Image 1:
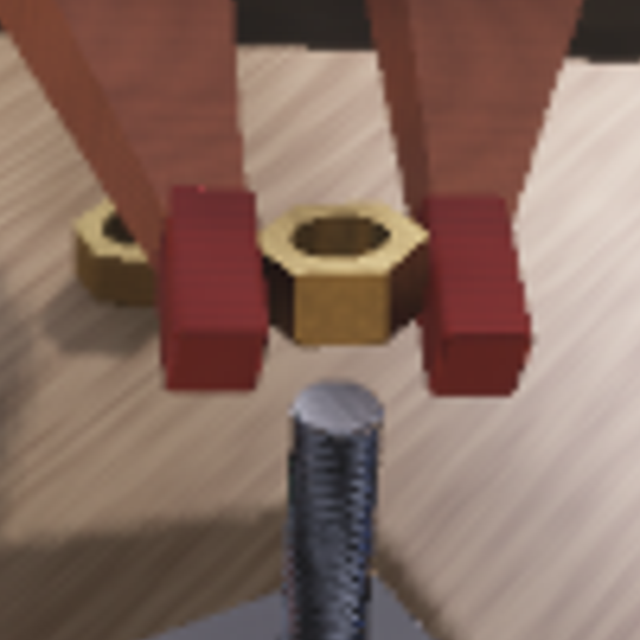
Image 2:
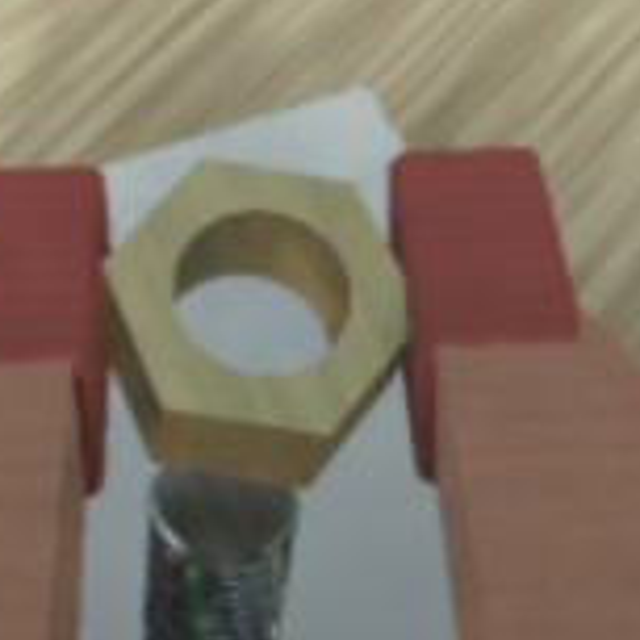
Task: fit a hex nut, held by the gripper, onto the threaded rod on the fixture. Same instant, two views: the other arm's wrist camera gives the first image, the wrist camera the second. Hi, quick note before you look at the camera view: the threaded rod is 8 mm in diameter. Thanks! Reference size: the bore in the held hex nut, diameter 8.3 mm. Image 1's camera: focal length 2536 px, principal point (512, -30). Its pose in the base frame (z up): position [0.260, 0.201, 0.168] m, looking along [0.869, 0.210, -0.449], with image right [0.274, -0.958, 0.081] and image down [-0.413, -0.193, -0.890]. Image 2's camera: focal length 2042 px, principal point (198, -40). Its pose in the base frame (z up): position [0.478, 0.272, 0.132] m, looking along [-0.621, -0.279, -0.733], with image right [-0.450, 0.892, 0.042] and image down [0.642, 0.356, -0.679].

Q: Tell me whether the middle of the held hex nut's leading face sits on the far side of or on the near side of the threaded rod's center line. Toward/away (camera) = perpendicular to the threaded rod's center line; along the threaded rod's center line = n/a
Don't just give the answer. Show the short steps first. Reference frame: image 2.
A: Image 2: leading end at (245, 352), threaded rod at (224, 493)
Image 1: leading end at (341, 310), threaded rod at (337, 405)
Let g be the gap along the axis, d the offset away from image 2's camera, and s the offset to the right in image 2
s ≈ 0.3 mm
In image 2 it looks 6.6 mm out along the axis: 0.48 g + 0.88 d = 6.6
In image 1 it looks 7.7 mm out along the axis: 0.8 g - 0.6 d - 0.04 s = 7.7
Solving: g = 10.8 mm, d = 1.6 mm
=> far side
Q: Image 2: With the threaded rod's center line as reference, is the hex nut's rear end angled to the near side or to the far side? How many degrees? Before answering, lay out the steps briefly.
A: If it were straight, the hex nut would be seen about 32° from end-on
It's seen about 25° from end-on
Its rear end leans 32 - 25 = 7° to the near side, so its leading end points to the far side
=> 7° to the near side
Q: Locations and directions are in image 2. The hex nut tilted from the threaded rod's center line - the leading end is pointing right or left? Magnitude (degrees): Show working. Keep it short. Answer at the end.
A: Leading end at (245, 352)
10 mm back along its center line: (271, 257)
If it were straight, that would be at (258, 232)
The difference has a component of 16.1 px right
At about 22.53 px/mm, that's 16.1 / 22.53 = 0.7 mm
Its rear end leans asin(0.7 / 10) = 4° that way, so its leading end points left
=> 4° left
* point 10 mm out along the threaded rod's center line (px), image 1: (344, 308)
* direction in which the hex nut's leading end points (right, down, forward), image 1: [0.00, 0.94, 0.34]
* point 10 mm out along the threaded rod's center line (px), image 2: (235, 391)
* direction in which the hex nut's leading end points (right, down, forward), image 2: [-0.10, 0.58, 0.81]
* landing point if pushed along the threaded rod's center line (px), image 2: (232, 465)
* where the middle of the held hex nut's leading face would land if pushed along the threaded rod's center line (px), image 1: (335, 417)
